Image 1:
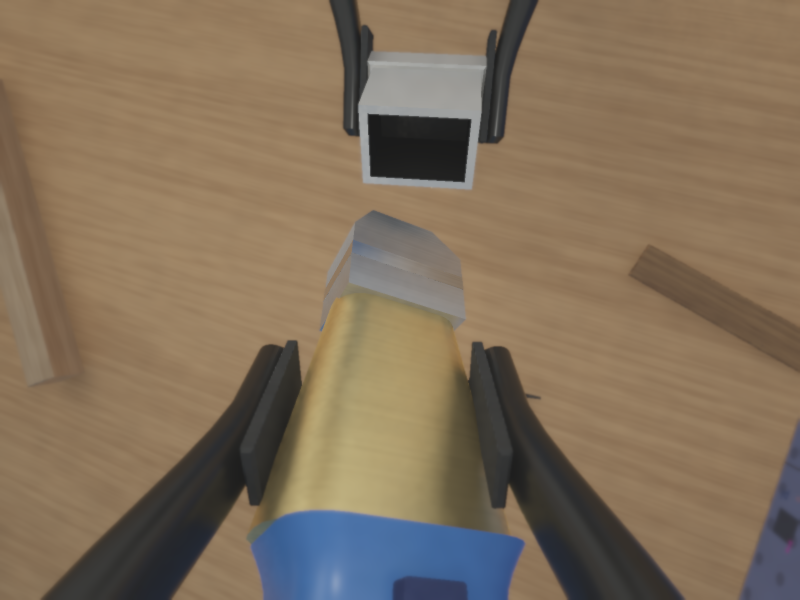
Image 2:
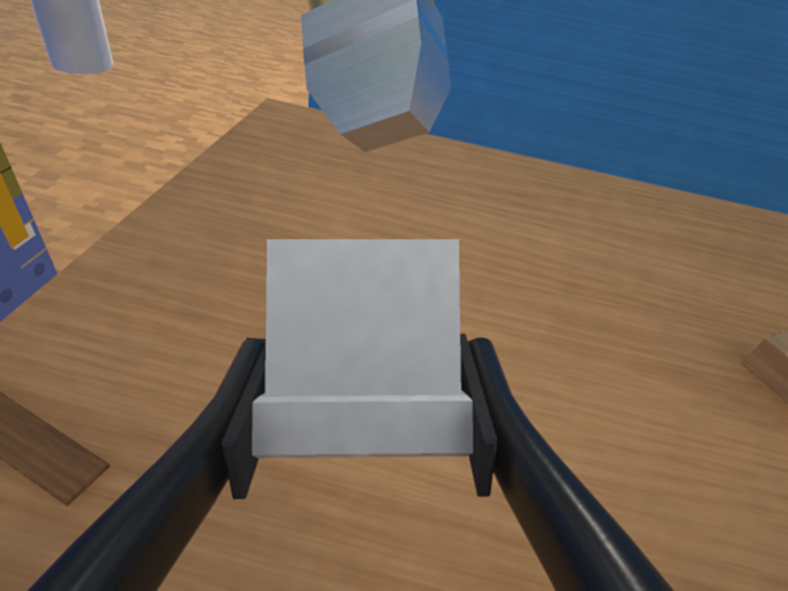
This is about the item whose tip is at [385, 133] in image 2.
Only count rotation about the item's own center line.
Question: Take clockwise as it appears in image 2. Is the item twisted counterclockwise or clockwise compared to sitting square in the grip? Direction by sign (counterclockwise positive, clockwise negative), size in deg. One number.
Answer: 26
